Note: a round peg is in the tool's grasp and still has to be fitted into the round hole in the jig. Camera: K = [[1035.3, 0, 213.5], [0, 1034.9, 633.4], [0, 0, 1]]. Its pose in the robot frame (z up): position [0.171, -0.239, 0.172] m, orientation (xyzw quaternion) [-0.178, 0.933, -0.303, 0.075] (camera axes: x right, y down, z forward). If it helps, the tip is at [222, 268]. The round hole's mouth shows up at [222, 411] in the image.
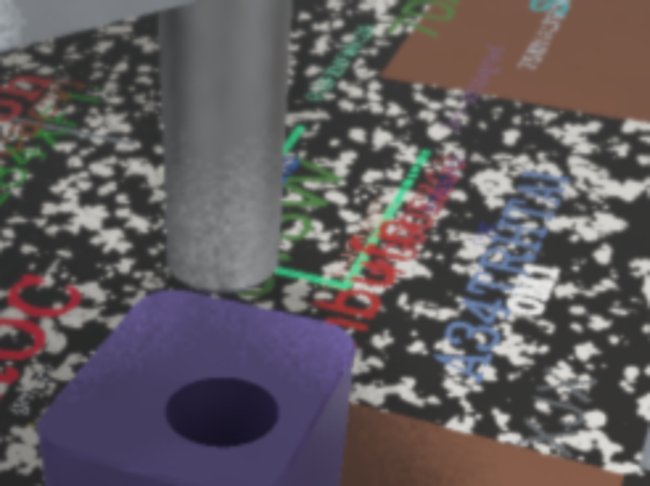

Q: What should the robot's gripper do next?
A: It's lined up and straight, so guide it straight in.

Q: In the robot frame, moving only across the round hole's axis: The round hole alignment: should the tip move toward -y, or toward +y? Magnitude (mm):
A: 0.0 mm

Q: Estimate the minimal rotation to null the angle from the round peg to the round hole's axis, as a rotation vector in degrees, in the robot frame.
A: [0, 0, 0]

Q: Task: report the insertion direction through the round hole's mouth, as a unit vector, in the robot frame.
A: [0.00, 0.09, -1.00]

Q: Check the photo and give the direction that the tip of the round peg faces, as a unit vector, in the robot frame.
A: [0.00, 0.09, -1.00]
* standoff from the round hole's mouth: 27.3 mm
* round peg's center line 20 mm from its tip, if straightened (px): [223, 138]
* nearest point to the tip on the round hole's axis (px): [223, 268]
